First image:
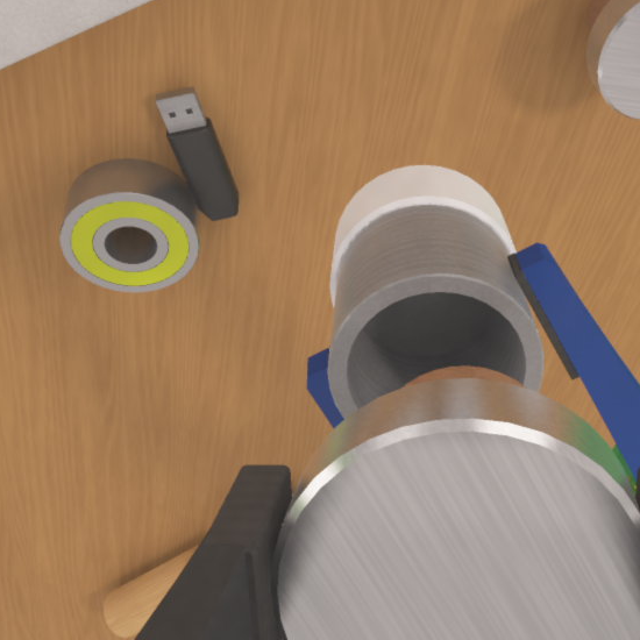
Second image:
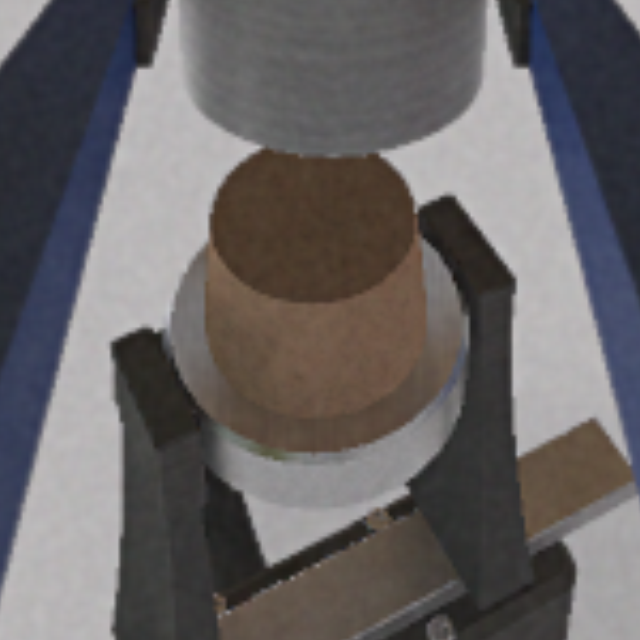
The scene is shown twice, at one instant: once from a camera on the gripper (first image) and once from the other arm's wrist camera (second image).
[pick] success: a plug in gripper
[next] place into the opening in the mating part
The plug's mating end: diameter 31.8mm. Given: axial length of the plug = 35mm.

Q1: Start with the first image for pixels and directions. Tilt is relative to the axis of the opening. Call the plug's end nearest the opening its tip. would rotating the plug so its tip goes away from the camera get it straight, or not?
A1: no
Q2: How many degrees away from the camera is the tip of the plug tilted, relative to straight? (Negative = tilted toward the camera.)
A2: 9.4°
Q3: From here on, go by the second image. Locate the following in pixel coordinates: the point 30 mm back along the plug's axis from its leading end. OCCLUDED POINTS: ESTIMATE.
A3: (317, 350)
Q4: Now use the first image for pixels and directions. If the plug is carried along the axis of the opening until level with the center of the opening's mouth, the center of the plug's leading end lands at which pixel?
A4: (451, 368)
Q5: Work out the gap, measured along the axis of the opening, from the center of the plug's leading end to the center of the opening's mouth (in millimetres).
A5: 24.4 mm
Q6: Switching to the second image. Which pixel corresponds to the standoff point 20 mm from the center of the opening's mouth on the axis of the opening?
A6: (332, 187)
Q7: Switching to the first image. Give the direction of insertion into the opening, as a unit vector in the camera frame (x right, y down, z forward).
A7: [-0.09, -0.44, 0.89]
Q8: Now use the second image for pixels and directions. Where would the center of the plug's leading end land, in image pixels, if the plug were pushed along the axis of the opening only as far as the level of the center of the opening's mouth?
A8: (312, 65)
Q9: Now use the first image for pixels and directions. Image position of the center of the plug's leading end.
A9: (463, 450)
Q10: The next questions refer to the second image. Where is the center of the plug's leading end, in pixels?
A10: (313, 215)
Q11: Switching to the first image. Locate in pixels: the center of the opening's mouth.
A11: (437, 372)
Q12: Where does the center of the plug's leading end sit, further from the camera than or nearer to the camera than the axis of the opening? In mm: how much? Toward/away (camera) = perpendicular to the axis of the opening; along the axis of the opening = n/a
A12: Nearer, 0.5 mm
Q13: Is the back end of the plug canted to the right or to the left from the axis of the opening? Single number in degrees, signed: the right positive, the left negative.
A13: -4.3
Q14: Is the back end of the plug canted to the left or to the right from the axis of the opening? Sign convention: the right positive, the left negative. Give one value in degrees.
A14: -4.3
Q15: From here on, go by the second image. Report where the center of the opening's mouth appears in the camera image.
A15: (332, 63)
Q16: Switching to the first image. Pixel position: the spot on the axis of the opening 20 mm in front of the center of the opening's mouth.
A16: (445, 439)
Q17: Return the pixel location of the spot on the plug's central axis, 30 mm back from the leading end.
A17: (463, 573)
